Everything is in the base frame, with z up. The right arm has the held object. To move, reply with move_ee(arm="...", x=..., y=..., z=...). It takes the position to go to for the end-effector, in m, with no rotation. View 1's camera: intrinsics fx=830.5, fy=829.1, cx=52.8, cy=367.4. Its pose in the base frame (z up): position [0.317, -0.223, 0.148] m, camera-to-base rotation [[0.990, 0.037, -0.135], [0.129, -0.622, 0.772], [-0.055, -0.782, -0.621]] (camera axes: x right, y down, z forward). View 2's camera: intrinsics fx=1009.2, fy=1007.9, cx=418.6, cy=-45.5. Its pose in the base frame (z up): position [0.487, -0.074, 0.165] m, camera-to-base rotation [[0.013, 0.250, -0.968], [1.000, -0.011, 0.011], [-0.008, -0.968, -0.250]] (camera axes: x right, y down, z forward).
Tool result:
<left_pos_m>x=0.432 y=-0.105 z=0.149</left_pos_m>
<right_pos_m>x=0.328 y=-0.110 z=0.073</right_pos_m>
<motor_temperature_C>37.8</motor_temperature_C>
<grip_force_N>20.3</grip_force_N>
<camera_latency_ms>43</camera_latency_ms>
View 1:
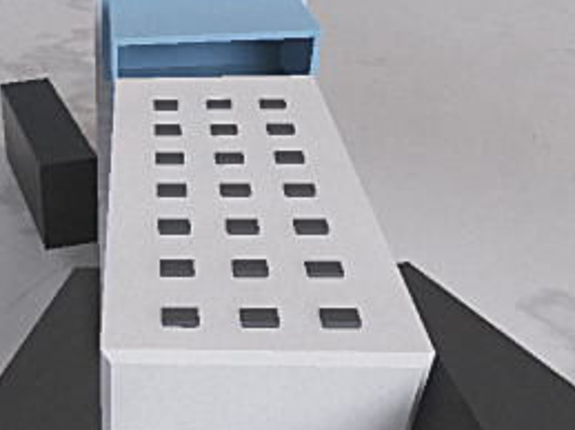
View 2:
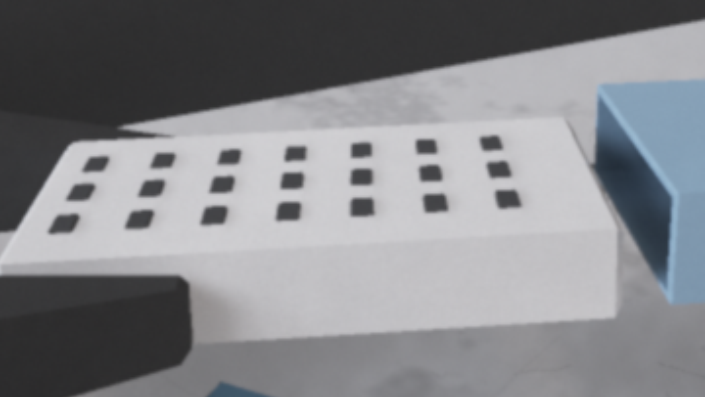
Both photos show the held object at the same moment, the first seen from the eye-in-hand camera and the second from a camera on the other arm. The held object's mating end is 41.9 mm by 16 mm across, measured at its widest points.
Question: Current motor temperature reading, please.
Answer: 37.8 C

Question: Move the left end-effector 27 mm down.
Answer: move_ee(arm="left", x=0.432, y=-0.105, z=0.122)
